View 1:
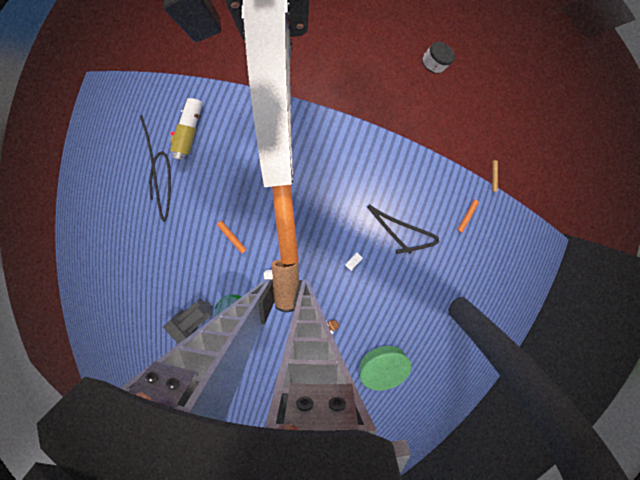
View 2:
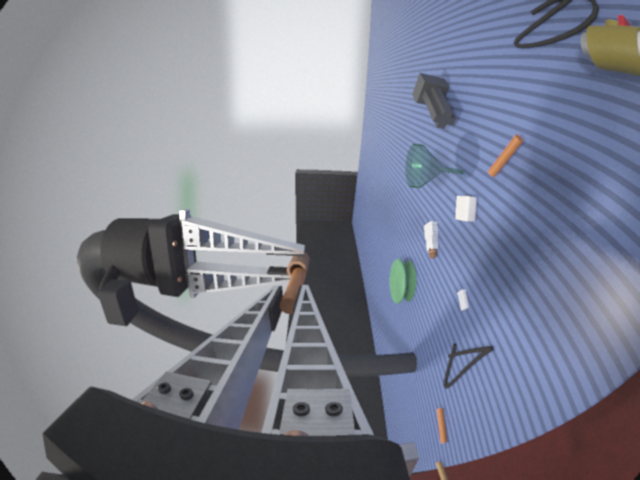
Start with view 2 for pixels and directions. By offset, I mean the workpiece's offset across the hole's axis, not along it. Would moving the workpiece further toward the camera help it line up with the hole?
Yes

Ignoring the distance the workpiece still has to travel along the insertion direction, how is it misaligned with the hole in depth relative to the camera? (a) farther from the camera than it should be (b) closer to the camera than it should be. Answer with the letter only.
a

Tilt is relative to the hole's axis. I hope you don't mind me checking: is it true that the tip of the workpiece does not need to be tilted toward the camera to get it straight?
No

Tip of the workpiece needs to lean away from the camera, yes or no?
No

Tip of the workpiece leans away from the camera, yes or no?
Yes

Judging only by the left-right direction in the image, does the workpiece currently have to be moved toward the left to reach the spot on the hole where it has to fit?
Yes
